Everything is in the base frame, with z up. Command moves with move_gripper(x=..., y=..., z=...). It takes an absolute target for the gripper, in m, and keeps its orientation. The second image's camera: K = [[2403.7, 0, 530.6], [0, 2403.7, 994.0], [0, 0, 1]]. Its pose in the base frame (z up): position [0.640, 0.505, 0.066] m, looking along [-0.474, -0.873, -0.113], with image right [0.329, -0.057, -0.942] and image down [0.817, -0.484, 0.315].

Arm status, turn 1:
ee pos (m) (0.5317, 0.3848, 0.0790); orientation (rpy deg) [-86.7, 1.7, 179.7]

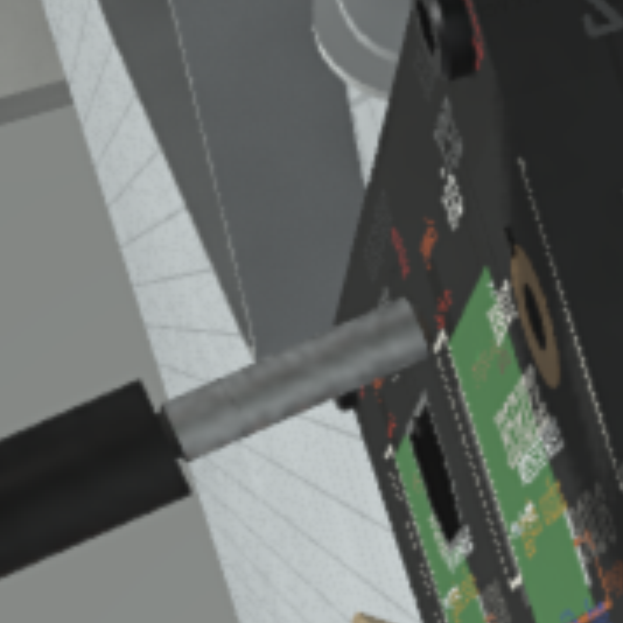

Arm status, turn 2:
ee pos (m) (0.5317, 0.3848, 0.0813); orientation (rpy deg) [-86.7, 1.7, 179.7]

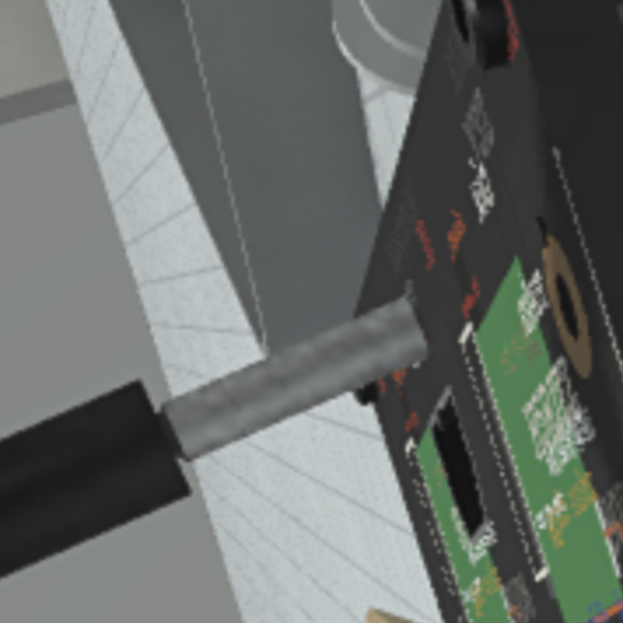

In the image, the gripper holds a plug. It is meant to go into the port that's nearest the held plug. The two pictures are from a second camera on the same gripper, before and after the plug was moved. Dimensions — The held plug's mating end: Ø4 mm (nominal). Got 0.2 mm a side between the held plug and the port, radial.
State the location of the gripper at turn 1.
(0.5317, 0.3848, 0.0790)

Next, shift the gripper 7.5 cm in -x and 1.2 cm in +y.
move_gripper(x=0.4567, y=0.3968, z=0.0813)
